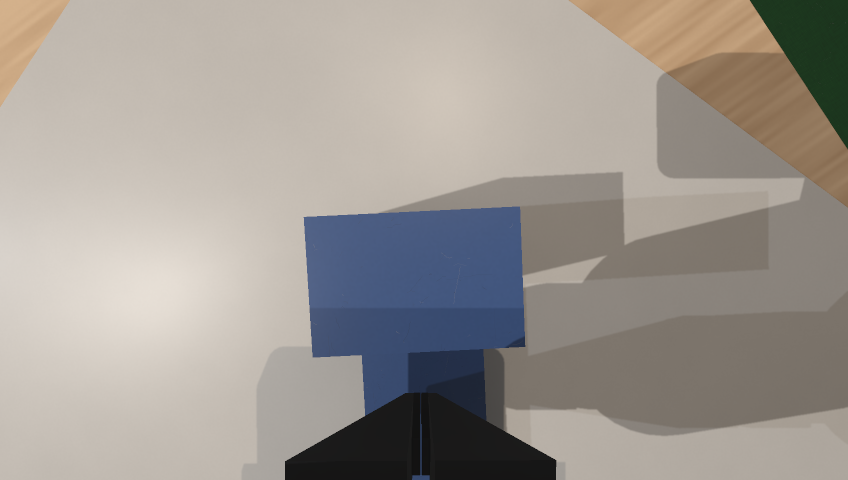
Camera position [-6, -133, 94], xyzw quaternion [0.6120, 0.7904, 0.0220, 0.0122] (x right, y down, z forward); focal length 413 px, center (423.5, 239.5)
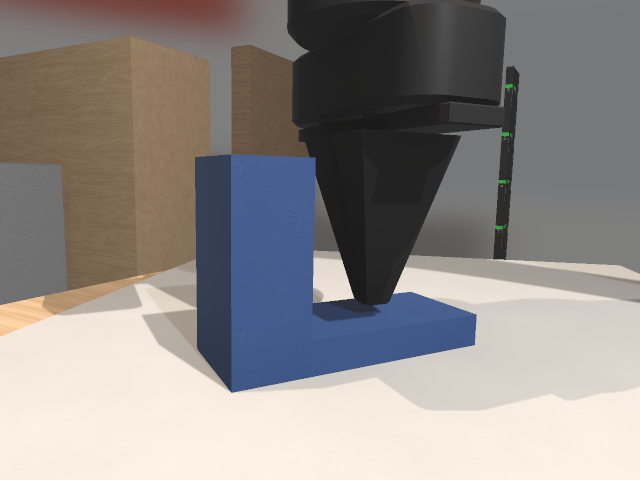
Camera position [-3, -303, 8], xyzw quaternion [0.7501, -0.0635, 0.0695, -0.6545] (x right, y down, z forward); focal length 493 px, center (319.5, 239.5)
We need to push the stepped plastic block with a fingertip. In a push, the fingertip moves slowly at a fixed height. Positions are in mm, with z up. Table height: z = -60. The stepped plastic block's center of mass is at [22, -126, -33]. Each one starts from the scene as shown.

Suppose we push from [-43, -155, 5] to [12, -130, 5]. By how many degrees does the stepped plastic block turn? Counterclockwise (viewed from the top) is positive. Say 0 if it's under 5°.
0

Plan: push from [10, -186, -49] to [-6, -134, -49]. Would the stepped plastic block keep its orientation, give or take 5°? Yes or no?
No

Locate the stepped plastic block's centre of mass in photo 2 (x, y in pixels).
[293, 285]

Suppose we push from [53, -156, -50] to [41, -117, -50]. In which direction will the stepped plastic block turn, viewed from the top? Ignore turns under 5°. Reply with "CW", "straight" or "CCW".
CCW

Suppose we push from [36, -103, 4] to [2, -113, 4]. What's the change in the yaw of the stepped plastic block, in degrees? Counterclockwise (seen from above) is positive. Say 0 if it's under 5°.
17

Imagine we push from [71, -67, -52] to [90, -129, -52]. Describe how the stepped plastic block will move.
It slides, and turns clockwise by about 35° (seen from above).

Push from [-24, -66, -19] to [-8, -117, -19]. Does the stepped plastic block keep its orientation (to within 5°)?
No.
